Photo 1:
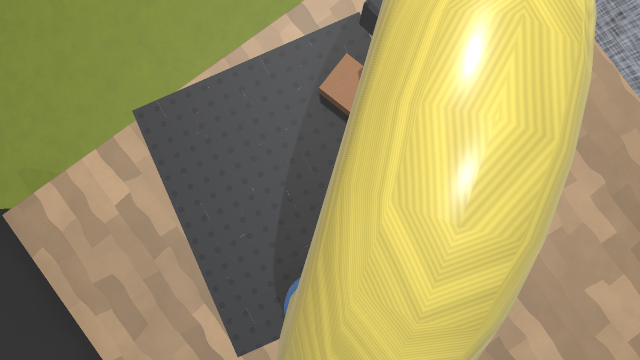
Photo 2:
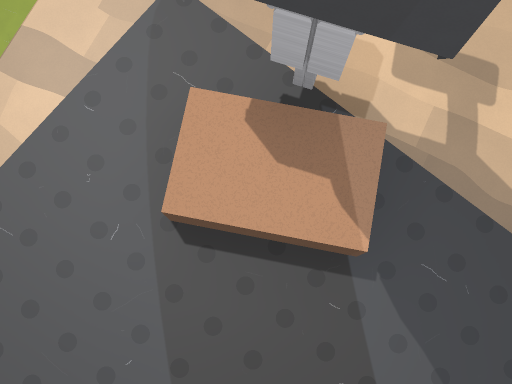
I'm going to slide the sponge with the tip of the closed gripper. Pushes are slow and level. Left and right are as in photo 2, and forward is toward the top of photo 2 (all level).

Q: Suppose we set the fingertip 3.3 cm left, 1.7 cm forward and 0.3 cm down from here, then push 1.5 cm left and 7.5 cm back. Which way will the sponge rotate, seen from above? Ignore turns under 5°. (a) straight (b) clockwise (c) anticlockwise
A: c
